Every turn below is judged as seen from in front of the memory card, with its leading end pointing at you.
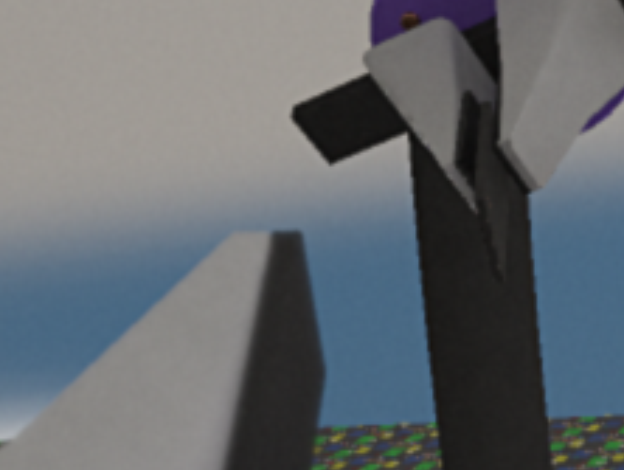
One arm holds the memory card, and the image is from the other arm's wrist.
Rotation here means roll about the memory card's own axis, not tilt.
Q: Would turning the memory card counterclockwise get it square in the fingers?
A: yes
